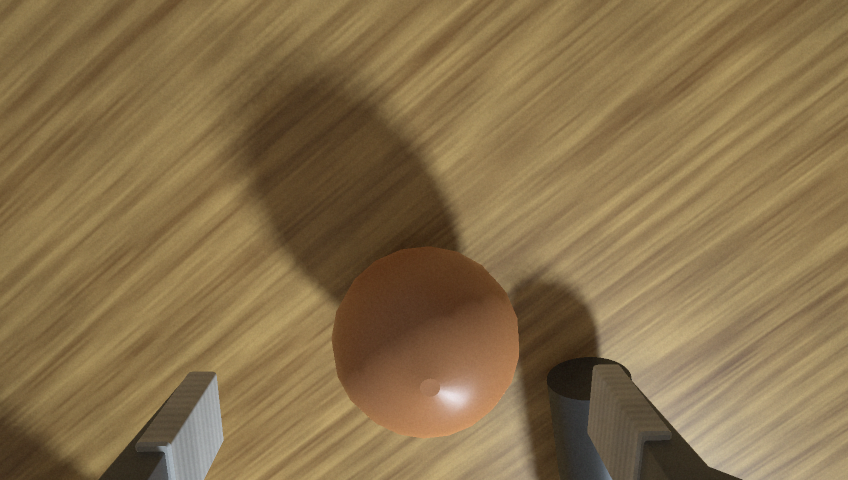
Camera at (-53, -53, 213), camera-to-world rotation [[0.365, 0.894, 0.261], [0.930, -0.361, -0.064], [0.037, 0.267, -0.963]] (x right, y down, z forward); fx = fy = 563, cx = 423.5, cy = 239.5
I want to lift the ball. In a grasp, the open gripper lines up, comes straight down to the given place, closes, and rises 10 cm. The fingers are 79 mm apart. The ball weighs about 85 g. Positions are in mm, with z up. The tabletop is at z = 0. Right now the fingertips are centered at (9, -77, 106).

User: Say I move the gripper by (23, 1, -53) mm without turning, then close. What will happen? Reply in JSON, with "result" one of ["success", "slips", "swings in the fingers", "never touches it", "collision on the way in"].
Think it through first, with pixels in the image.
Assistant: Open fingertips: (311, 371) and (560, 367)
Their height above the table: 53 mm
Way in: clear.
The fingers overlap it by 12 mm from their tips.
They meet a corner or a slope.
That's too steep for friction to hold.
Answer: {"result": "slips"}

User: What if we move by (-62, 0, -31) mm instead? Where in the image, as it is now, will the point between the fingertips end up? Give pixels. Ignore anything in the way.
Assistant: (310, 120)

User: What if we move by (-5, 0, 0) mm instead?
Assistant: (398, 384)
